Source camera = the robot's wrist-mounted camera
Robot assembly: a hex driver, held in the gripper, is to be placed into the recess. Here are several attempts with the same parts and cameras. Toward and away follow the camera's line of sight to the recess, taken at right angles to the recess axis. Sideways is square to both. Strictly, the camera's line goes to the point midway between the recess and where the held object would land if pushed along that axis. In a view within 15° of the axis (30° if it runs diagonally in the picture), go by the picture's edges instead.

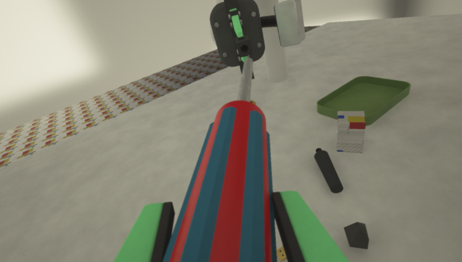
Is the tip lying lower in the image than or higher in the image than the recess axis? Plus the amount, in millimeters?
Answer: lower, 3.2 mm

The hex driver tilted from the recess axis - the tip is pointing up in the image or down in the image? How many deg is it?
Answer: up, 2°

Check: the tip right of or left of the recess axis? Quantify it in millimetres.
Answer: right, 0.9 mm
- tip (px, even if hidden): (248, 61)

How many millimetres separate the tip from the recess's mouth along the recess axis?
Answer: Can't tell exactly from nearly end-on: probably 11 to 33 mm. A look from the side would help.

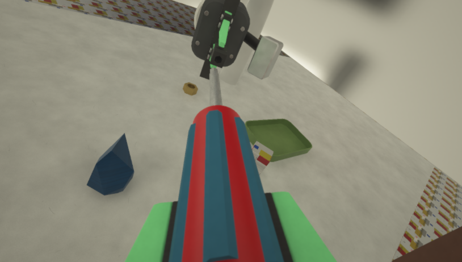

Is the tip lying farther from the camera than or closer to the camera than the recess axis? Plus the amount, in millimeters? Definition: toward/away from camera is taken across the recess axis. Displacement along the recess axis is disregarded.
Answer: closer, 0.7 mm

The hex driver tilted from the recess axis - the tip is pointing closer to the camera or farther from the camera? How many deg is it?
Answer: farther, 8°

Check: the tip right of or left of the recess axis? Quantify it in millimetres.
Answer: left, 2.8 mm
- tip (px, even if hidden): (213, 71)
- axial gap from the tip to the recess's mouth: 27.6 mm

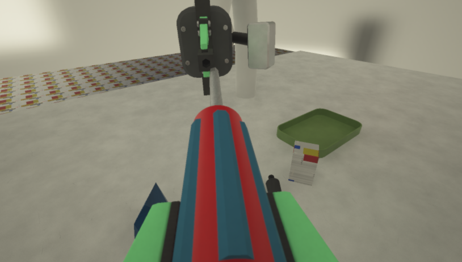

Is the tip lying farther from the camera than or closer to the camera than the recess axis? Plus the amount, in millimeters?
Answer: farther, 5.9 mm

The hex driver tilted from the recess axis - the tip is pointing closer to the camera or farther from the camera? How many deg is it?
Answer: 0°

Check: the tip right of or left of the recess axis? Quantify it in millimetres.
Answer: right, 6.1 mm

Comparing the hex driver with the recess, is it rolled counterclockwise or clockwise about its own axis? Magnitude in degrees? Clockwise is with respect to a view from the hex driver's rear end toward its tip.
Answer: clockwise, 16°
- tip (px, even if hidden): (214, 71)

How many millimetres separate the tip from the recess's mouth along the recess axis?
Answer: Can't tell exactly from nearly end-on: probably 0 to 4 mm. A look from the side would help.

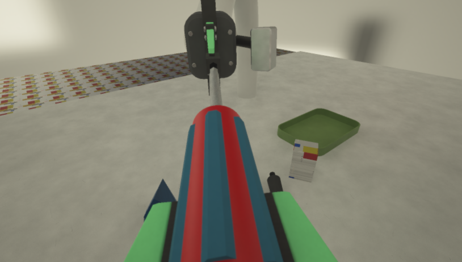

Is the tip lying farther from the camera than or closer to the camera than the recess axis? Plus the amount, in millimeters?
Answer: 0.0 mm

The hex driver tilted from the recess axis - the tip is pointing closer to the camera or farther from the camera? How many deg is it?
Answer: 0°

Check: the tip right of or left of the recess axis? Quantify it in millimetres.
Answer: 0.0 mm
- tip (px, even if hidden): (213, 71)

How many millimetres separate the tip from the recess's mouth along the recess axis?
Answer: Can't tell exactly at this size: probably 0 to 17 mm. A closer look would settle it.

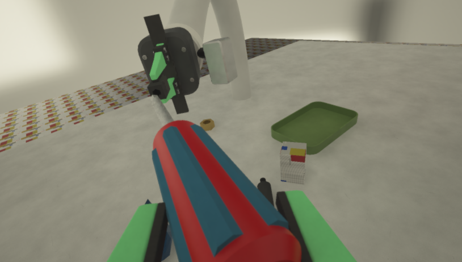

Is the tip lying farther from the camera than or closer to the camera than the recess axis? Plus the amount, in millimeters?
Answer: closer, 1.2 mm

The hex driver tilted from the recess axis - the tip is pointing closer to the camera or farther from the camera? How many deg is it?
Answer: farther, 18°

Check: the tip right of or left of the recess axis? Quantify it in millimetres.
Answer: right, 0.4 mm
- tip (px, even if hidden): (154, 98)
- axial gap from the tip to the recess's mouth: 13.6 mm

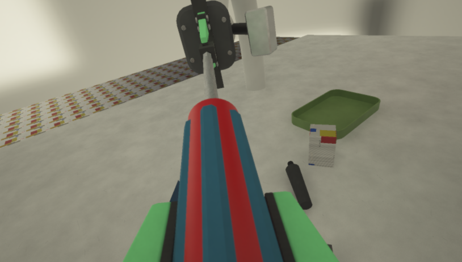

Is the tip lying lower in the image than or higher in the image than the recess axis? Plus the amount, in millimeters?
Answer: higher, 2.0 mm

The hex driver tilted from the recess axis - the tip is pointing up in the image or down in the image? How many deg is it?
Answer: up, 5°

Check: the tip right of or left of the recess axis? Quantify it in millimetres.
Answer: left, 0.5 mm

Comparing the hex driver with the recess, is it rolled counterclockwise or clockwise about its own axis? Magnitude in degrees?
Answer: clockwise, 6°
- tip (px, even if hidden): (207, 56)

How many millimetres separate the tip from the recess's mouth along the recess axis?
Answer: Can't tell exactly from nearly end-on: probably 0 to 12 mm. A look from the side would help.

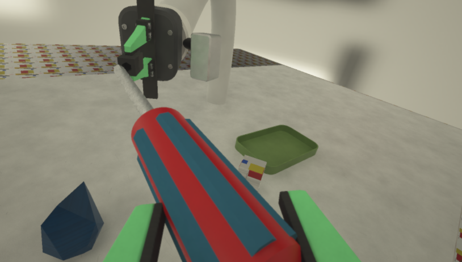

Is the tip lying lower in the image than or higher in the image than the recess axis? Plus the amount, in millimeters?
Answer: higher, 2.0 mm

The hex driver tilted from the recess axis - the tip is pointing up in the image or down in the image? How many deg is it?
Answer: up, 4°

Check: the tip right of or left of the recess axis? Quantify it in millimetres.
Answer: left, 1.1 mm

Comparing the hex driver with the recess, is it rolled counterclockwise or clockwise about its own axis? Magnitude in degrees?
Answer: clockwise, 5°
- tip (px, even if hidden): (118, 69)
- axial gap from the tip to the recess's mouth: 12.2 mm

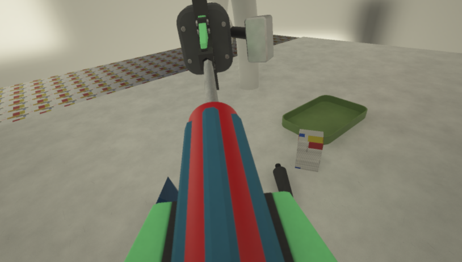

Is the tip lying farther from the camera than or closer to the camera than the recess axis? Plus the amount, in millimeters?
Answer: closer, 2.0 mm

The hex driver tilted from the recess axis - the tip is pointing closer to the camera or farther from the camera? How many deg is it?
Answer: closer, 1°

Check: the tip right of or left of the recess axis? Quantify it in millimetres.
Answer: right, 1.1 mm
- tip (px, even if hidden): (208, 63)

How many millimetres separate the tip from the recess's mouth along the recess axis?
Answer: Can't tell exactly at this size: probably 0 to 14 mm. A closer look would settle it.
